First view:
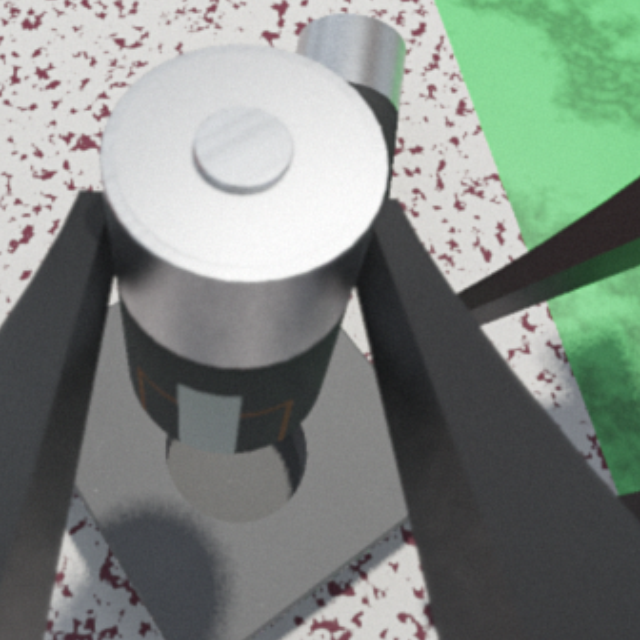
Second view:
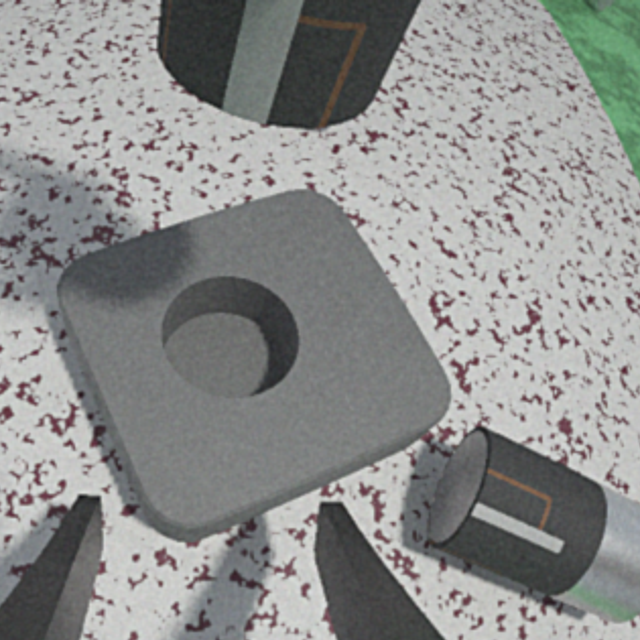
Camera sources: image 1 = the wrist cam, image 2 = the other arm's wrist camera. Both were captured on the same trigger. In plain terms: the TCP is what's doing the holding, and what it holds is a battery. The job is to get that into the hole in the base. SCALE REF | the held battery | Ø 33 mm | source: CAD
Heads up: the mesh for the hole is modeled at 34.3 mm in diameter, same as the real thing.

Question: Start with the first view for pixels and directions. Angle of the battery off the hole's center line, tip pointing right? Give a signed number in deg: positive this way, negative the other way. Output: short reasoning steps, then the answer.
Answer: Tip at [226, 357]
50 mm back along its center line: [239, 201]
If it were straight, that would be at [237, 227]
The difference has a component of 2.6 px right
At about 8.13 px/mm, that's 2.6 / 8.13 = 0.3 mm
Its tail end leans asin(0.3 / 50) = 0° that way
Answer: 0
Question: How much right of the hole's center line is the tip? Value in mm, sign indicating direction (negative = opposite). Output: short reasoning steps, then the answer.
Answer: Tip at [226, 357], hole at [236, 448]
Gap along the axis ≈ 79.6 mm
Pushed straight in, it lands at [217, 462]
Its miss has a component of 19.3 px left
Scale that way ≈ 4.15 px/mm
Offset = 19.3 / 4.15 = 4.7 mm
Answer: -4.7
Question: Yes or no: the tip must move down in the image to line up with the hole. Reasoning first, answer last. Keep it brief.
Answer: Tip at [226, 357], hole at [236, 448]
Gap along the axis ≈ 79.6 mm
Pushed straight in, it lands at [217, 462]
Its miss has a component of 13.5 px down in the image
Scale that way ≈ 4.21 px/mm
Offset = 13.5 / 4.21 = 3.2 mm
Answer: no
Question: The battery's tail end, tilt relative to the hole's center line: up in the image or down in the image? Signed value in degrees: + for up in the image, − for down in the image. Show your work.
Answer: Tip at [226, 357]
50 mm back along its center line: [239, 201]
If it were straight, that would be at [237, 227]
The difference has a component of 25.8 px up in the image
At about 7.27 px/mm, that's 25.8 / 7.27 = 3.5 mm
Its tail end leans asin(3.5 / 50) = 4° that way, so its tip points down in the image
Answer: 4
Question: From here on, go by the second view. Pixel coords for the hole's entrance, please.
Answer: [231, 334]
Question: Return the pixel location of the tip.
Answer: [269, 55]
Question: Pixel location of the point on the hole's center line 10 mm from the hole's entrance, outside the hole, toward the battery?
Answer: [235, 313]
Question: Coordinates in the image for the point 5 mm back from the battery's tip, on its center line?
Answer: [276, 30]
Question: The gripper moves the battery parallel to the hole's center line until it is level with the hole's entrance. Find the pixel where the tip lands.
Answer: [220, 315]
